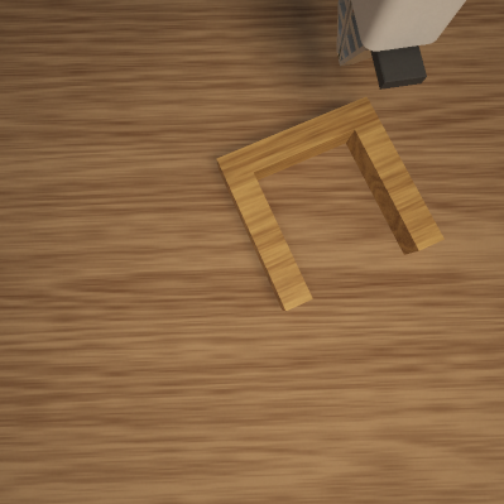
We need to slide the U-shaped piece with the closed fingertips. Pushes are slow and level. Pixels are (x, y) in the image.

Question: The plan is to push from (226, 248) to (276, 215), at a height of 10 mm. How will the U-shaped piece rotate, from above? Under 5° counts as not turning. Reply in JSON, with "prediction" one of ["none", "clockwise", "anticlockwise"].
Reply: {"prediction": "none"}
